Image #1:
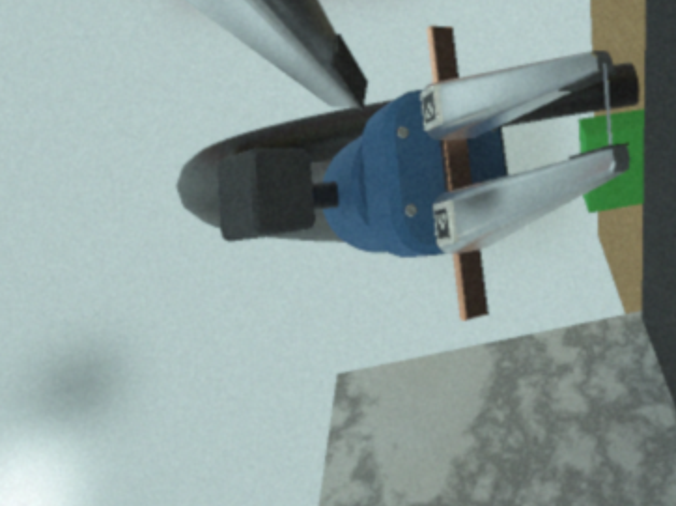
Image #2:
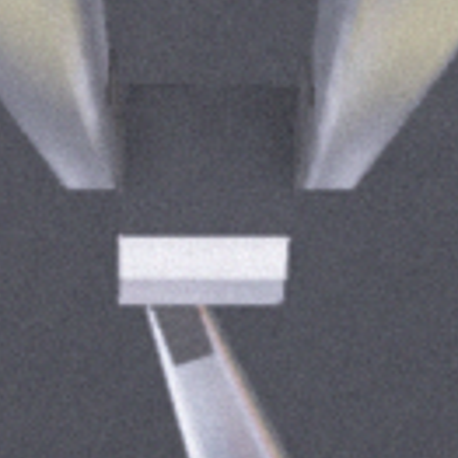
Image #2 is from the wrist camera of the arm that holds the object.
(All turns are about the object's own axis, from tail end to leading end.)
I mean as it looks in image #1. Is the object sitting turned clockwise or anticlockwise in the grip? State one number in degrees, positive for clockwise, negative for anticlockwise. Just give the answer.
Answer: 5.8
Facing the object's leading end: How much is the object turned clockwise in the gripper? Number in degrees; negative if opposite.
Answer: 5.8
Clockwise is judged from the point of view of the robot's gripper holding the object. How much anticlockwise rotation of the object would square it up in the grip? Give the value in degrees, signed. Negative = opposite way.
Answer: -5.8
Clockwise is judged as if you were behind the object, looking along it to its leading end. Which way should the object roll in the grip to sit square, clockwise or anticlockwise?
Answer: clockwise
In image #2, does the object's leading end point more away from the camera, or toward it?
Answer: away
